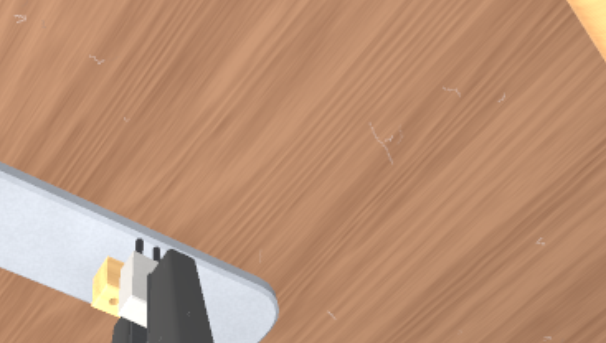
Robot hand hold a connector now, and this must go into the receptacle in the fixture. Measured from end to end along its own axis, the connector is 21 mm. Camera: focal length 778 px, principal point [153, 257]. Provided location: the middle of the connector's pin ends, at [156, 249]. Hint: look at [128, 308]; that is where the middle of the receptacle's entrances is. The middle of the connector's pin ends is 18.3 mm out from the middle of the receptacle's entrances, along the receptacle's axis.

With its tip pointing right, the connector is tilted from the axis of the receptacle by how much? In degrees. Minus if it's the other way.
2.0
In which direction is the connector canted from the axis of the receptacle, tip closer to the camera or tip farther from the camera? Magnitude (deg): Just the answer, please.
3.0° farther
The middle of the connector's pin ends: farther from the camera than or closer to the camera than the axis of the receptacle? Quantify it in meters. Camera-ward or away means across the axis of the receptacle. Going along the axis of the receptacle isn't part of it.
0.0288 m closer
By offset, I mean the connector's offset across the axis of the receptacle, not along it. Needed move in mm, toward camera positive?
-28.8 mm
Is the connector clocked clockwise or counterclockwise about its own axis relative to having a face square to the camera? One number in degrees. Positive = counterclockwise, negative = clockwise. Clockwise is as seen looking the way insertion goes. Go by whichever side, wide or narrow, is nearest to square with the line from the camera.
-30.2
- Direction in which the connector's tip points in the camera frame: [0.00, -0.55, 0.84]
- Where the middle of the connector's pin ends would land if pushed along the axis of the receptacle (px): [153, 195]
